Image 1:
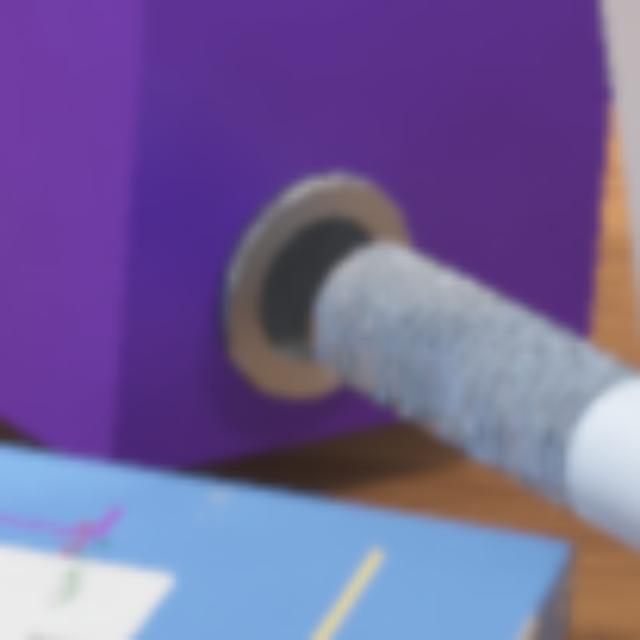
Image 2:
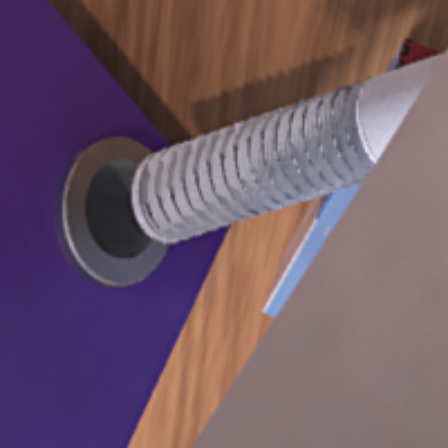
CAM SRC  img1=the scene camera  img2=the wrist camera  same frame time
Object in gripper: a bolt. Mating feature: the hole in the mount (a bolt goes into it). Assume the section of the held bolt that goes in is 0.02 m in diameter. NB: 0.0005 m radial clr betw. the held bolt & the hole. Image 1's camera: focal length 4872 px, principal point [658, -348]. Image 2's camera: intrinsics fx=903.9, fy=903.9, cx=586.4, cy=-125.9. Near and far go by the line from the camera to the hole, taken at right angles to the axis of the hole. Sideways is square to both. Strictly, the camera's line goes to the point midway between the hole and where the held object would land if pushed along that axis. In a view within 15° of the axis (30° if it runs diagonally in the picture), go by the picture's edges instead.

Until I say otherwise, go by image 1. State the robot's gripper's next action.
It's lined up and straight, so slide it straight in.
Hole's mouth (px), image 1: [320, 289]
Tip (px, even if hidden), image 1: [368, 311]
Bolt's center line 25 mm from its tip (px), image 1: [483, 374]
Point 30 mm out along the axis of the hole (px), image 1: [456, 362]
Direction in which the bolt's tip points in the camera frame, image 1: [-0.64, -0.23, 0.73]
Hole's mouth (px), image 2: [124, 208]
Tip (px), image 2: [163, 196]
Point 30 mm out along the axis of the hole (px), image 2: [239, 170]
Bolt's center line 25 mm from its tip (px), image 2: [262, 164]
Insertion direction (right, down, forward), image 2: [-0.92, 0.34, 0.20]
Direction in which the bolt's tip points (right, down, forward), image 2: [-0.92, 0.34, 0.19]
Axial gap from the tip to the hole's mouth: 10.8 mm
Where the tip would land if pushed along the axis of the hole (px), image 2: [122, 210]
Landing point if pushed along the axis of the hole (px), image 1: [321, 285]
